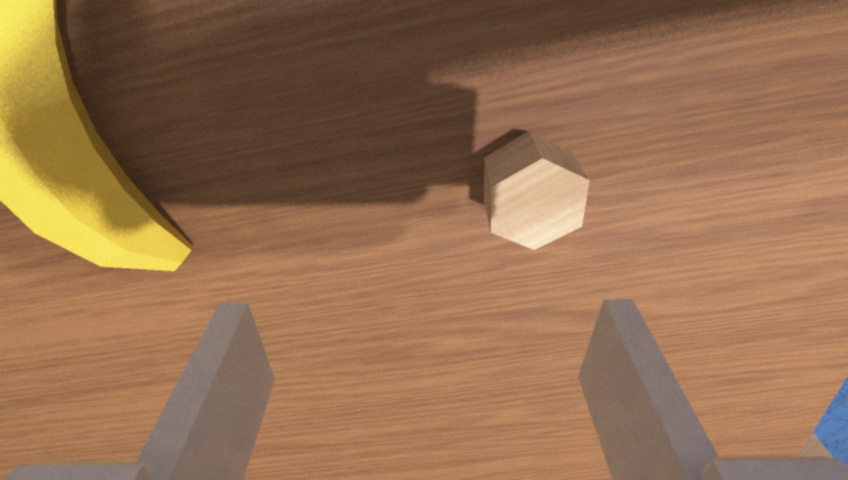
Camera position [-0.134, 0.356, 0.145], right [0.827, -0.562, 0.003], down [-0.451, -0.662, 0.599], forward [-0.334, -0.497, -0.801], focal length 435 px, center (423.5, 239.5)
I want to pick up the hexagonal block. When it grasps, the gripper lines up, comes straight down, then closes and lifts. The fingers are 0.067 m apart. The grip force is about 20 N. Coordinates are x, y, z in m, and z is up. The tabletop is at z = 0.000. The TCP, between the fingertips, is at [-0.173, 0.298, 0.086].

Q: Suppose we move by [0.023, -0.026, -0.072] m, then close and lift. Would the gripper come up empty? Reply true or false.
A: false

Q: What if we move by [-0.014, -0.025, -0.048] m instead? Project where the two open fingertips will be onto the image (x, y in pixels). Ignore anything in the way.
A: [333, 285] and [533, 283]

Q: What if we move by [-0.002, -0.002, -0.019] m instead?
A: [285, 288] and [558, 286]

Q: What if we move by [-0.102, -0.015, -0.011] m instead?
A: [85, 456] and [293, 455]

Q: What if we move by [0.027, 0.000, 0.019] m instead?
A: [354, 371] and [798, 367]
